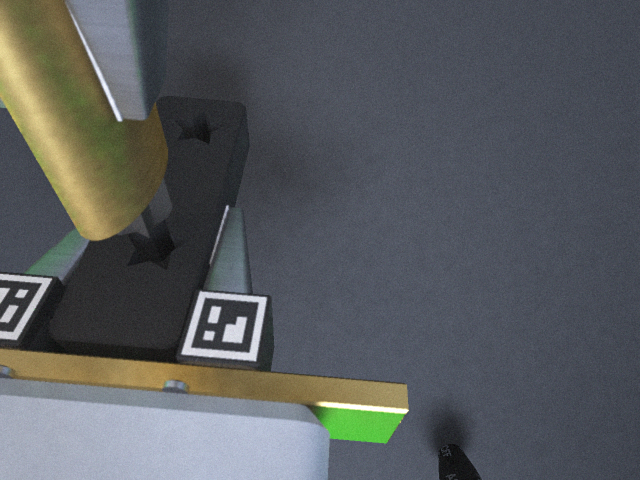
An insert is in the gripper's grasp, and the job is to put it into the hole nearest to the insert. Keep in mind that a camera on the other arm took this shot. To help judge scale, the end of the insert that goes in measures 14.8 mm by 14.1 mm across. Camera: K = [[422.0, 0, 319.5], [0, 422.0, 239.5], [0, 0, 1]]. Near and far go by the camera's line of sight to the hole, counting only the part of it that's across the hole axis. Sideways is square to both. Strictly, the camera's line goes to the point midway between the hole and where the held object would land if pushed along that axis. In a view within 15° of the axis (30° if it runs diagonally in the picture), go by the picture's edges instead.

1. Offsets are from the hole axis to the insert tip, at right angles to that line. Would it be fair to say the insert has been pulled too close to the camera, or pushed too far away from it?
pushed
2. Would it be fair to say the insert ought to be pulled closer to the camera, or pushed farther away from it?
pulled
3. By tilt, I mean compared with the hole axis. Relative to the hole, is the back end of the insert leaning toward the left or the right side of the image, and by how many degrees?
Toward the right side, 3 degrees
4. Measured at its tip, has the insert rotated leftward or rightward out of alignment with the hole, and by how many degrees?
Leftward, 3°
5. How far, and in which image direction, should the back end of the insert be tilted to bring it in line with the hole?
3° to the left
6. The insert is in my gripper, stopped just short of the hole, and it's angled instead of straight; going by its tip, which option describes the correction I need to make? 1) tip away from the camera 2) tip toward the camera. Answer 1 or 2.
1
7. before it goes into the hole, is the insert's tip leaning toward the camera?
yes
